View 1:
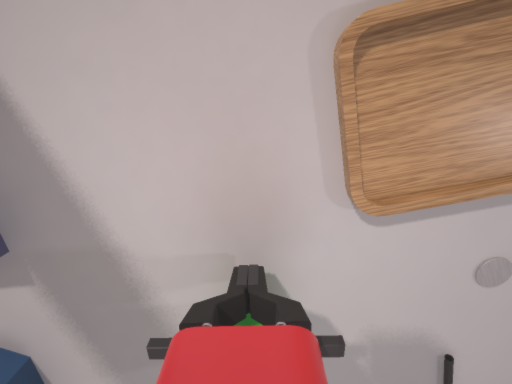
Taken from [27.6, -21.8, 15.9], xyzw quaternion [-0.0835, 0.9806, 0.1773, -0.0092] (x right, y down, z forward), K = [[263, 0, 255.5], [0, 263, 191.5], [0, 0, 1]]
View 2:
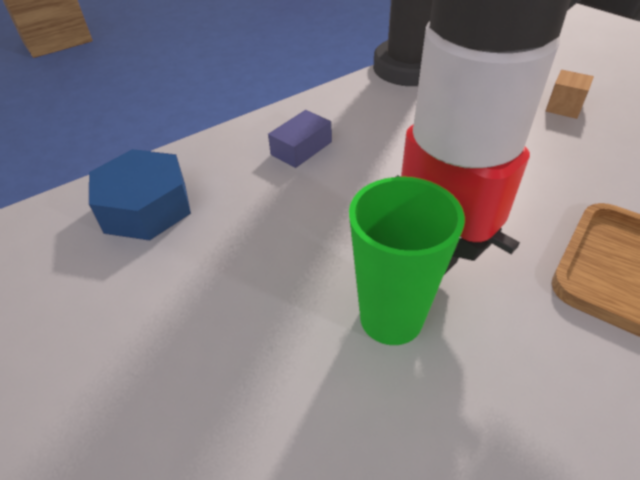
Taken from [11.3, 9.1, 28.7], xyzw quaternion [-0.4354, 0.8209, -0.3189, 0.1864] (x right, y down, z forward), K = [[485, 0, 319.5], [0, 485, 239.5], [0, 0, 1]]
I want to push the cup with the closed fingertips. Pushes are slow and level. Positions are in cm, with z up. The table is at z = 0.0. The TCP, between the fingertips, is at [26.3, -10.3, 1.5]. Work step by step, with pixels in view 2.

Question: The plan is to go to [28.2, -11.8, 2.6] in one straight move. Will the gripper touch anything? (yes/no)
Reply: Path of the gripper's tip: [438, 262] to [437, 228]
Height above the table: 1.5 cm to 2.6 cm
Nothing is in the way.
Answer: no
